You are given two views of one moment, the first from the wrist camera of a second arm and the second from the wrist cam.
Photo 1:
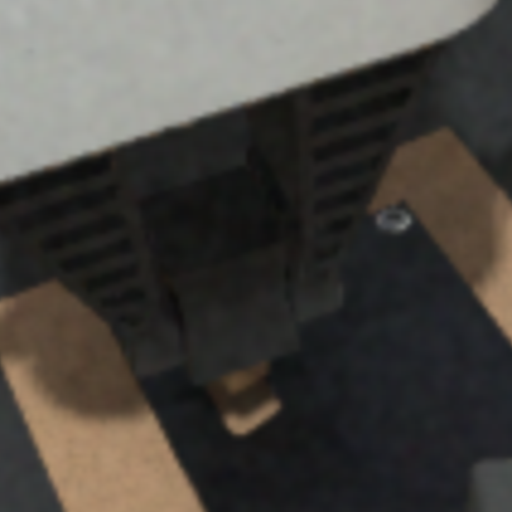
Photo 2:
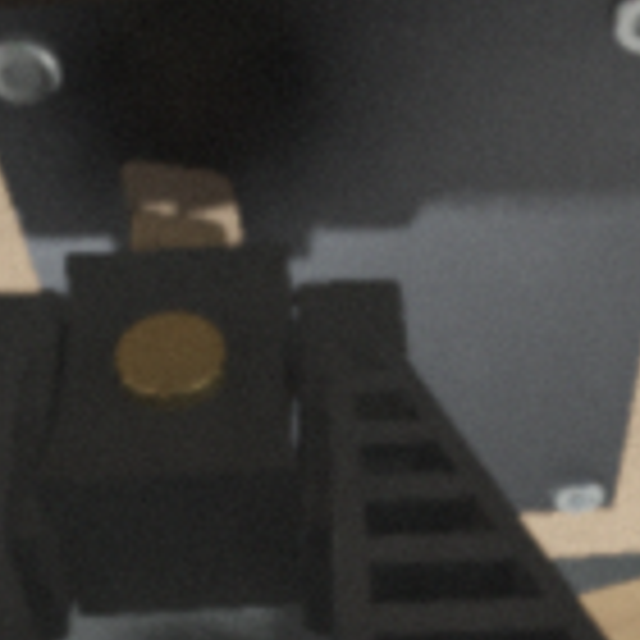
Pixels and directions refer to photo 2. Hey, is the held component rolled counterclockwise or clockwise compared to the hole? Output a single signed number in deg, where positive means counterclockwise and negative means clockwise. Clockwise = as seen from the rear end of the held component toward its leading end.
-3
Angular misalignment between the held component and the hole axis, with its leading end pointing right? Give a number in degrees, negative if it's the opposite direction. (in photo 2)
-1
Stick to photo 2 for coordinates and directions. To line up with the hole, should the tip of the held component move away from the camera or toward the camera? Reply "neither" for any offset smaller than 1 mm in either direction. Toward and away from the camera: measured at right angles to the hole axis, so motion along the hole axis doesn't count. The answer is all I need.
away
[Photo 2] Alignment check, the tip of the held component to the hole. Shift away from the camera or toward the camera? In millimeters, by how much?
away, 1.6 mm
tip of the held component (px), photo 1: [234, 353]
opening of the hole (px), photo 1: [239, 385]
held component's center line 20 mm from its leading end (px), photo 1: [218, 271]
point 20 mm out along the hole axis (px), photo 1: [223, 309]
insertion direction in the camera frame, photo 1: [0.08, 0.54, 0.84]
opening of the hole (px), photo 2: [186, 240]
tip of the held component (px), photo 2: [189, 277]
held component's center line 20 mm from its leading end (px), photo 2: [184, 439]
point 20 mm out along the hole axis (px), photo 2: [179, 392]
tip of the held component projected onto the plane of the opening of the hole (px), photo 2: [191, 229]
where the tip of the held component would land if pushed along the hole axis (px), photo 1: [239, 378]
